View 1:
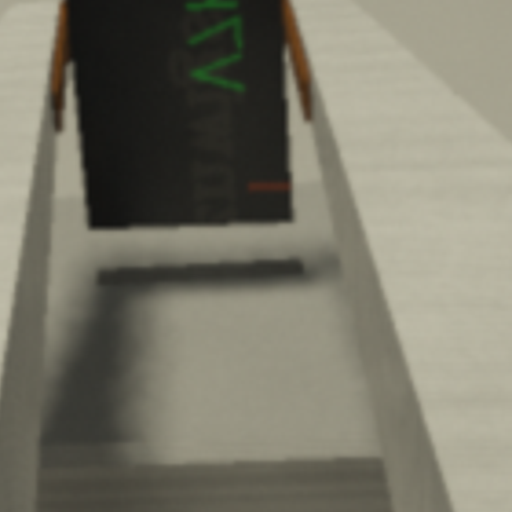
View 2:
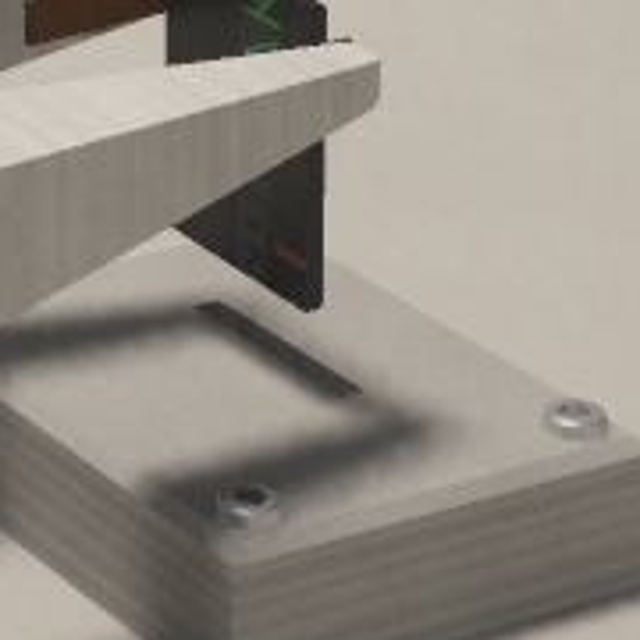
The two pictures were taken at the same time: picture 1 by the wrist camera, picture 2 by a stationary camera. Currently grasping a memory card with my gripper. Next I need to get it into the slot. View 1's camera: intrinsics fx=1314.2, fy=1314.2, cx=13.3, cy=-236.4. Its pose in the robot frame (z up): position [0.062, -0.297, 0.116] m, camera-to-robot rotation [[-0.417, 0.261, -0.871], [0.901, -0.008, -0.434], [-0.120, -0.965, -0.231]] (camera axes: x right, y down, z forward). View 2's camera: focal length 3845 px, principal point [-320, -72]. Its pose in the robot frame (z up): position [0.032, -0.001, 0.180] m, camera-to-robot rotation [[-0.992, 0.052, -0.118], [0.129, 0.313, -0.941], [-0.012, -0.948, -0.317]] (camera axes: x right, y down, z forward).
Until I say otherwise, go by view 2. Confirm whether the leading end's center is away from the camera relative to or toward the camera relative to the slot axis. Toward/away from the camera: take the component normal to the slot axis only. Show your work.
View 2: leading end at [242, 266], slot at [277, 347]
View 1: leading end at [189, 222], slot at [198, 271]
Let g be the gap along the axis, d the offset away from view 2's camera, and s the offset to the right in view 2
s ≈ -3.8 mm
In view 2 it looks 7.9 mm out along the axis: 0.91 g + 0.42 d = 7.9
In view 1 it looks -0.5 mm across the axis (right is positive): -0.8 d + 0.6 s = -0.5
Solving: g = 9.7 mm, d = -2.2 mm
Answer: Toward
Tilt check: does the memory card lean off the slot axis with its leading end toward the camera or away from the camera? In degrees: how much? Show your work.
If it were straight, the memory card would be seen about 67° from end-on
It's seen about 64° from end-on
Its rear end leans 67 - 64 = 3° toward the camera, so its leading end points away from the camera
Answer: 3° away
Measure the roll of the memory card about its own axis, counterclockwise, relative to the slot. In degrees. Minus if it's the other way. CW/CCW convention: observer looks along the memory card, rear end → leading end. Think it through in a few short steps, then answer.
Across its leading end, its midline runs from [233, 268] to [250, 263]
Matched to the slot, that would run from [233, 268] to [250, 263]
So it's rolled about 0°
Answer: 0
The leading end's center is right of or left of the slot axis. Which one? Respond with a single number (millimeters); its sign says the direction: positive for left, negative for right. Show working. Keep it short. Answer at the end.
Leading end at [242, 266], slot at [277, 347]
Gap along the axis ≈ 9.7 mm
Pushed straight in, it lands at [238, 354]
Its miss has a component of 38.0 px left
Scale that way ≈ 10.02 px/mm
Offset = 38.0 / 10.02 = 3.8 mm
Answer: +3.8
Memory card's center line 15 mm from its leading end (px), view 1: [181, 110]
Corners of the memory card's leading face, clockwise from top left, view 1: [88, 221], [292, 213], [294, 224], [87, 232]
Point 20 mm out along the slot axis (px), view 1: [184, 124]
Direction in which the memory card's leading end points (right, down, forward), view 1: [0.10, 0.95, 0.28]
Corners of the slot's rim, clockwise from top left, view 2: [192, 306], [218, 299], [366, 391], [338, 398]
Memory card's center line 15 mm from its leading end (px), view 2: [243, 129]
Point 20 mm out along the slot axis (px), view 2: [284, 164]
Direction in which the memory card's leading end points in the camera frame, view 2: [0.04, 0.93, 0.36]
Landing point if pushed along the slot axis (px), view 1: [196, 294]
